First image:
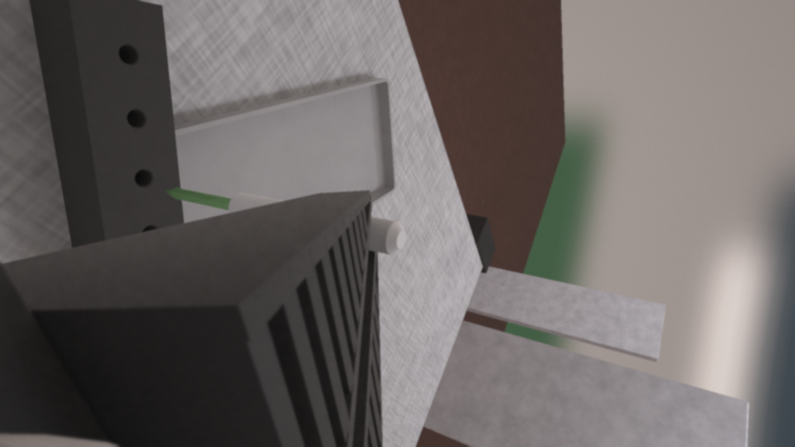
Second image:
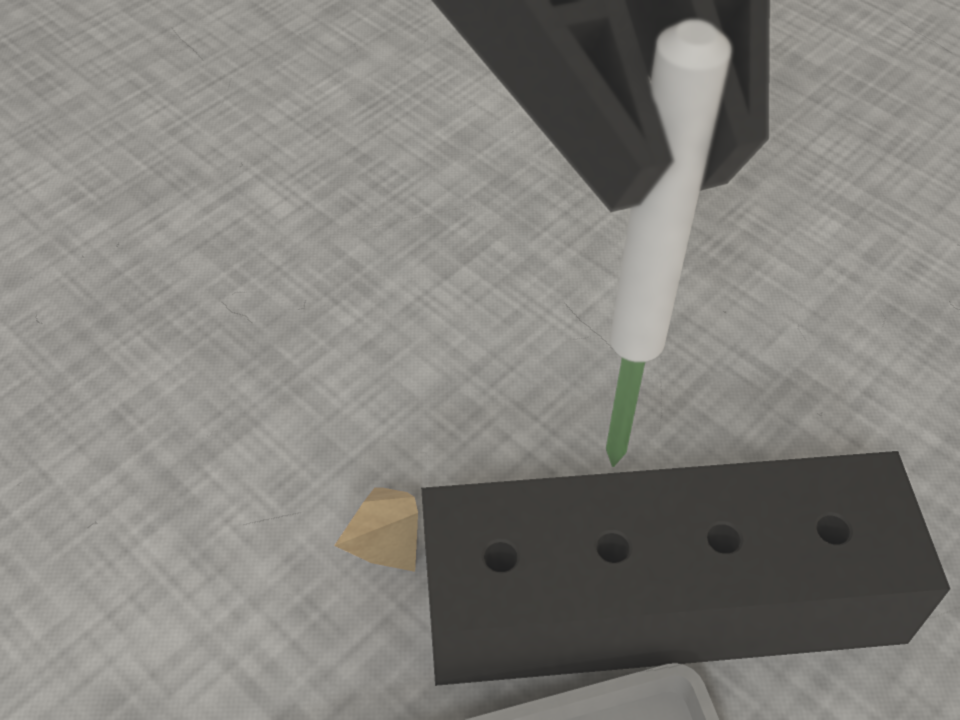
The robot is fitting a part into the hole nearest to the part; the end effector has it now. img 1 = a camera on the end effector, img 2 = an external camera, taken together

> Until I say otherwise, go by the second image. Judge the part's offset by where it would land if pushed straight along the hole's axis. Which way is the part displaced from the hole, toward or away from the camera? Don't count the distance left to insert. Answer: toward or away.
away
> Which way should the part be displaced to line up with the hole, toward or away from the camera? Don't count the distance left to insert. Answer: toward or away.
toward
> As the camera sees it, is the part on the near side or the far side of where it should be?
the far side
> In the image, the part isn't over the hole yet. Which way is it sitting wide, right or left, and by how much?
Left, 3.2 mm
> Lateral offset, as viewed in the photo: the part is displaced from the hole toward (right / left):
Left
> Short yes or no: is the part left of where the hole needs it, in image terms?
Yes
